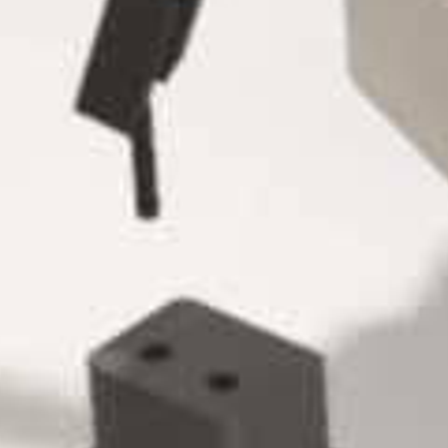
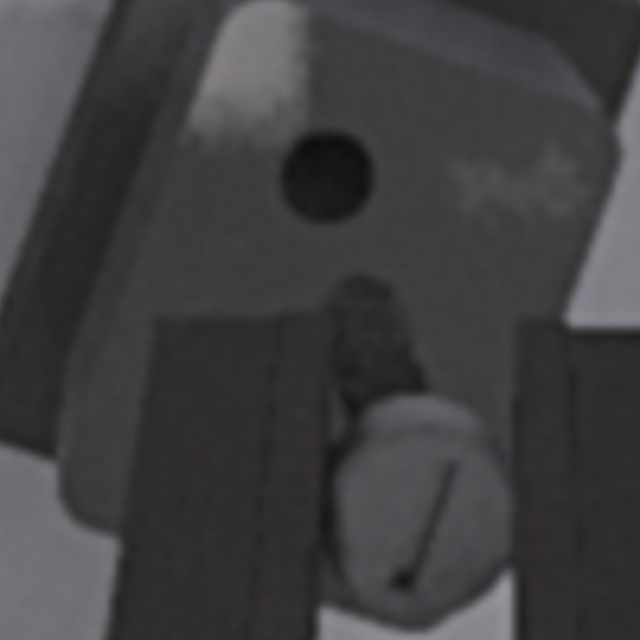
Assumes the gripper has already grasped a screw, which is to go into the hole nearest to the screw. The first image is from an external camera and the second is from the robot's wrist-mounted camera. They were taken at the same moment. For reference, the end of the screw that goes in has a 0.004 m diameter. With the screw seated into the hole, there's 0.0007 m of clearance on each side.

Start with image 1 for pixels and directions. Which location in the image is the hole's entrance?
x=155, y=352

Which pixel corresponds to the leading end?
x=148, y=215

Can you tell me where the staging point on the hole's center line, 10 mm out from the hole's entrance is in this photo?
x=151, y=298

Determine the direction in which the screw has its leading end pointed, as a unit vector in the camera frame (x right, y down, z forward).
[-0.01, 0.81, 0.59]

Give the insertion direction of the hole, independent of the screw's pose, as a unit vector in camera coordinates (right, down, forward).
[-0.01, 0.80, 0.60]

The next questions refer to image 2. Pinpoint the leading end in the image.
x=361, y=312

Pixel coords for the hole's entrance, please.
x=327, y=177

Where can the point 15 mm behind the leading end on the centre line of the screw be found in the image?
x=389, y=408

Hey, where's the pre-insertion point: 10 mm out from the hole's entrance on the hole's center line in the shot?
x=339, y=222

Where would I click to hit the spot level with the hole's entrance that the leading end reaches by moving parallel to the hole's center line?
x=329, y=187

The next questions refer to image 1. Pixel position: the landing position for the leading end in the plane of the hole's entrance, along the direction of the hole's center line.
x=159, y=353

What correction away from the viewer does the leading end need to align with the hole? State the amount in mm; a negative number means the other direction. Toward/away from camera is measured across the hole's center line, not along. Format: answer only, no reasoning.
0

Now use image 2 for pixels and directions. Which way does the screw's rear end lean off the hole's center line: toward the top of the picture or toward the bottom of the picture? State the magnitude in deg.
0 deg
